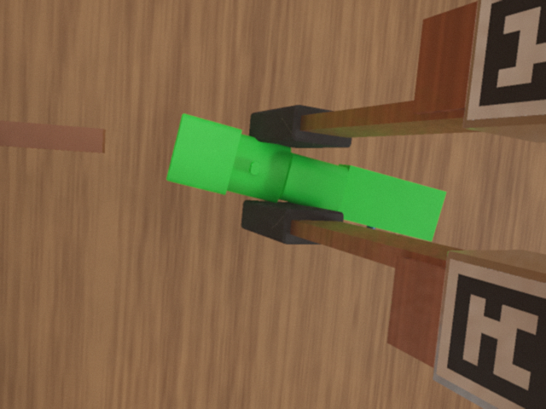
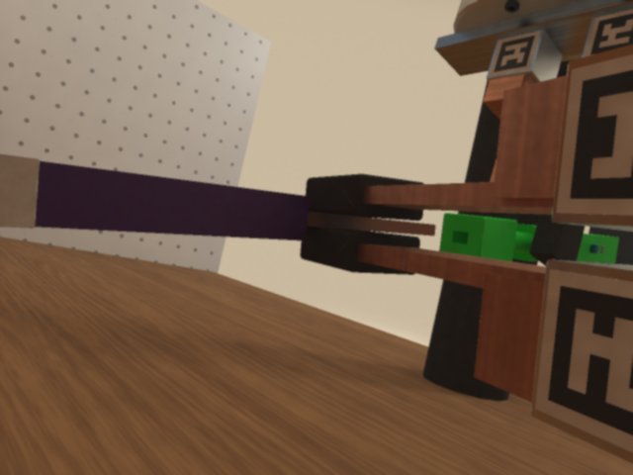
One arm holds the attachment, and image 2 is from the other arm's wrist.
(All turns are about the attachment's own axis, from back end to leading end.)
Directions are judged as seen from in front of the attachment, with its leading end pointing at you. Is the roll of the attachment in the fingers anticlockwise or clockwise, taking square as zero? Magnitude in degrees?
2° clockwise

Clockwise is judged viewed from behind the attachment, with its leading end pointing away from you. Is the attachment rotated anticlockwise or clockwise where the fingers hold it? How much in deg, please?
2° anticlockwise
